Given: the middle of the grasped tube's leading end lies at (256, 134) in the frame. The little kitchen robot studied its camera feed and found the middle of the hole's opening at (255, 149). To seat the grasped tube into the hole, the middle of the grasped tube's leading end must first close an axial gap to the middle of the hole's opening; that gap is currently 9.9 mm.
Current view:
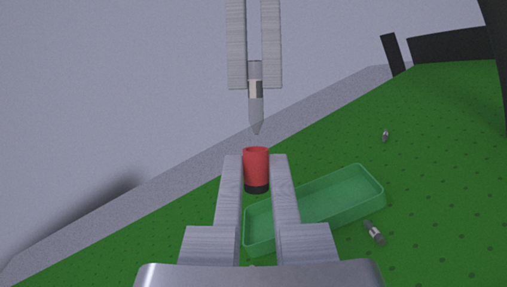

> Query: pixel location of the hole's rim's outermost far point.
(255, 146)

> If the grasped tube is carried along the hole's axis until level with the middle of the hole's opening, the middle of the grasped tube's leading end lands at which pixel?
(256, 147)

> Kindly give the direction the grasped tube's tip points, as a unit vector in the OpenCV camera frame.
[0.03, 0.97, 0.22]

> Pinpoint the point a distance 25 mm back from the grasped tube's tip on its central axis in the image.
(255, 98)

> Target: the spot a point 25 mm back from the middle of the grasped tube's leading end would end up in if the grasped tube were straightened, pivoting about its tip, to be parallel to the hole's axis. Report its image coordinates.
(255, 98)

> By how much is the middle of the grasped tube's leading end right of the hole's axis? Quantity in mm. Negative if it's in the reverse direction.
1

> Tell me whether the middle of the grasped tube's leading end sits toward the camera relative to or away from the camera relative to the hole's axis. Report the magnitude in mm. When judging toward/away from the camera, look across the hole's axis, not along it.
Hard to tell from this view: probably between 0 mm and 12 mm away. A closer look or another angle would help.

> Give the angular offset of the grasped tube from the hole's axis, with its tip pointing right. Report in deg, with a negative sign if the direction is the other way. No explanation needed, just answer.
0

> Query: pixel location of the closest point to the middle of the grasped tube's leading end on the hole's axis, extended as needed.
(255, 135)

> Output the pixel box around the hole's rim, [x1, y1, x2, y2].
[245, 146, 265, 151]

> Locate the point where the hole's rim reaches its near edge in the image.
(255, 151)
